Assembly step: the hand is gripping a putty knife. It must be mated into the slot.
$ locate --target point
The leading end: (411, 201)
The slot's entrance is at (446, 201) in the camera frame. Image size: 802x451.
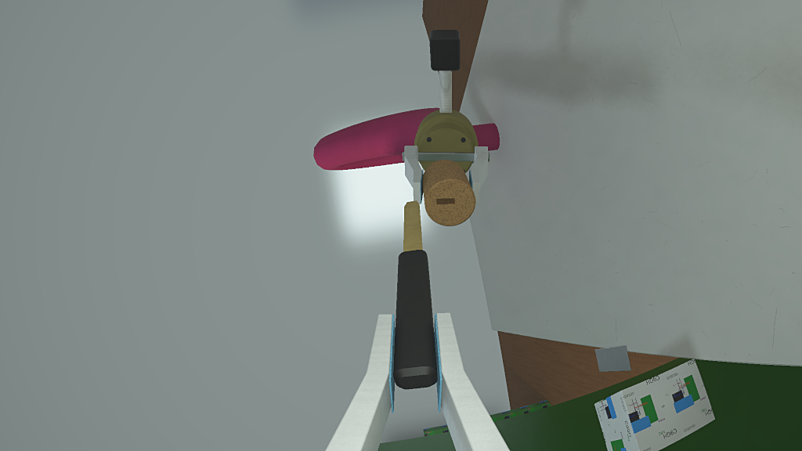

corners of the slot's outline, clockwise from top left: (437, 199), (455, 198), (455, 204), (437, 204)
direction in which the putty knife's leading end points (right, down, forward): [0.02, -0.44, 0.90]
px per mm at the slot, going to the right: 1.4
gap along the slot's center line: 1.4 mm

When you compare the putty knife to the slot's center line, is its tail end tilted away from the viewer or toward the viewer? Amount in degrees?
0°

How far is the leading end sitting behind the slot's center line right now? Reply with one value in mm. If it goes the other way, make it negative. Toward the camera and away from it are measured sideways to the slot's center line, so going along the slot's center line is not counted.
-3.8

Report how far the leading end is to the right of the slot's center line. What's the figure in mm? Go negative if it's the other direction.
-23.6

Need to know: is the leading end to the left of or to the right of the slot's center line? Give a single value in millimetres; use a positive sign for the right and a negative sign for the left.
-23.6
